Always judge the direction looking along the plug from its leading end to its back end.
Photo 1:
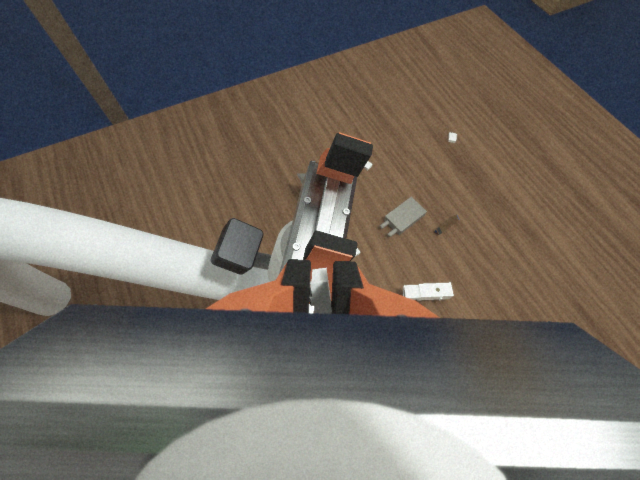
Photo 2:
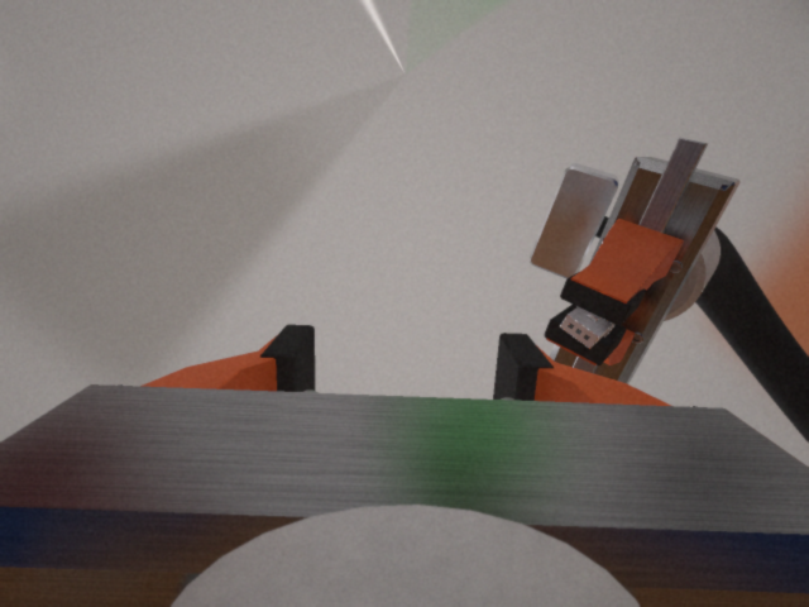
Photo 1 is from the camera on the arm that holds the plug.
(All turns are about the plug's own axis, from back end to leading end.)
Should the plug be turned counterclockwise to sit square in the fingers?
Yes

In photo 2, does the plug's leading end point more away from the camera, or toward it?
Toward

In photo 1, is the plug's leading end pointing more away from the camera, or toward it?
Away
